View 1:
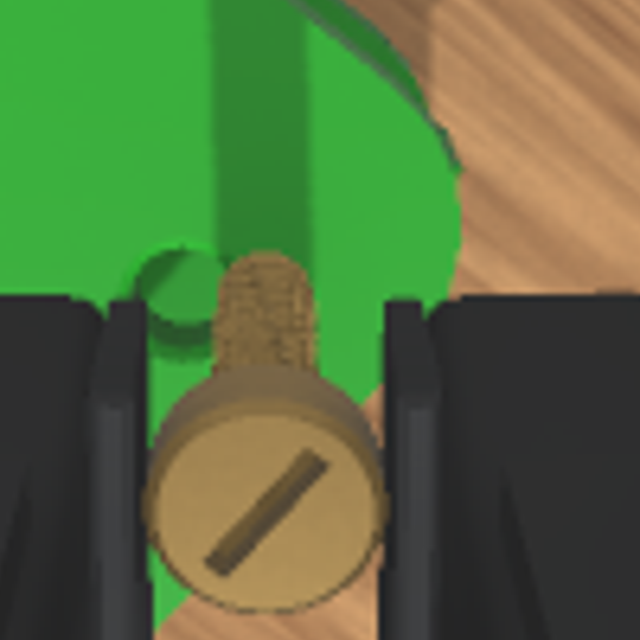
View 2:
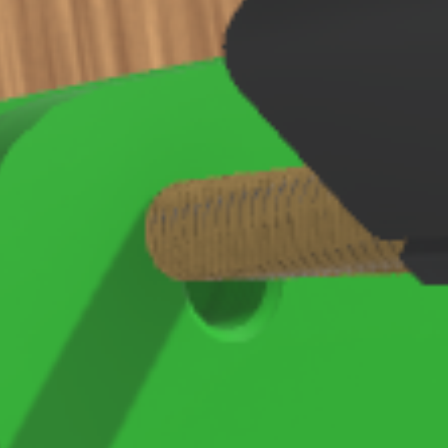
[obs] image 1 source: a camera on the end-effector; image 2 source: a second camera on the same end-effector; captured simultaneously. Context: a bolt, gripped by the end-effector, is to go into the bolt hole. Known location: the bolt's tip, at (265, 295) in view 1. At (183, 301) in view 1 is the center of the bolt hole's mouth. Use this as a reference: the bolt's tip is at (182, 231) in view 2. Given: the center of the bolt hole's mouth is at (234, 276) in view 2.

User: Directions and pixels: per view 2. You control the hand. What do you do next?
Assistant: Tilt the bolt's back end 2° toward the bottom of the picture, pivoting on its leading end. Shift the bolt 2.7 mm toward the bottom of the picture and 4.3 mm away from the viewer. Then guide it straight in.
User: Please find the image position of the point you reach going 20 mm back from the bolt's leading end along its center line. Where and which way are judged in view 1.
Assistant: (265, 411)
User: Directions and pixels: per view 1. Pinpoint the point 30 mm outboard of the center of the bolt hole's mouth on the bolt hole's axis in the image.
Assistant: (161, 463)
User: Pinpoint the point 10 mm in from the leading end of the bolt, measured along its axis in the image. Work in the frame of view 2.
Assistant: (296, 222)
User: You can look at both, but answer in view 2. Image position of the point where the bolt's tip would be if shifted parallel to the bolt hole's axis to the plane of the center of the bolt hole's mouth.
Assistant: (179, 231)
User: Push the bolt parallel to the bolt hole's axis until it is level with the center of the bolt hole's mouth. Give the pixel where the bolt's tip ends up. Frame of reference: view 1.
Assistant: (265, 294)
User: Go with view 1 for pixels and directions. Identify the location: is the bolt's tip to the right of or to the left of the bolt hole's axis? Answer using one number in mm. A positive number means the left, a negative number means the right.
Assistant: -5.0
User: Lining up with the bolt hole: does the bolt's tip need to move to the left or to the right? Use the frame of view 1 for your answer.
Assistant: Left
